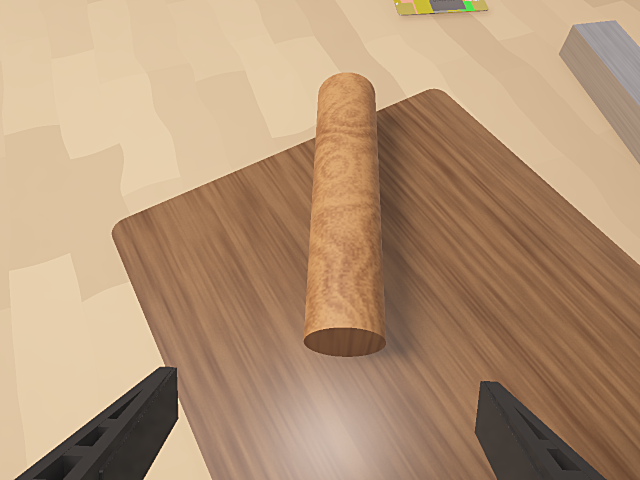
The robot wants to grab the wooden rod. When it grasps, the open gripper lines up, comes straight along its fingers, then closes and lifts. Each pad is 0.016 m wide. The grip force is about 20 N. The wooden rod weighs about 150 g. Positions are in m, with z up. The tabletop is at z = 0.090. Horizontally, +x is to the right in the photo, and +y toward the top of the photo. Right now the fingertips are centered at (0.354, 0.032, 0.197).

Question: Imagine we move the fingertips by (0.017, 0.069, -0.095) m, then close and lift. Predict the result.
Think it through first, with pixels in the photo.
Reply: Open fingertips: (275, 308) and (433, 315)
Their height above the table: 0.012 m
Way in: clear.
The fingers overlap it by 0.035 m from their tips.
Width at the pads: 0.041 m
Once gripped, the pads press on it head-on.
Weight: about 150 g
Center of mass: (345, 197)
The pads can hold that.
Answer: It's held firmly, and lifts cleanly.
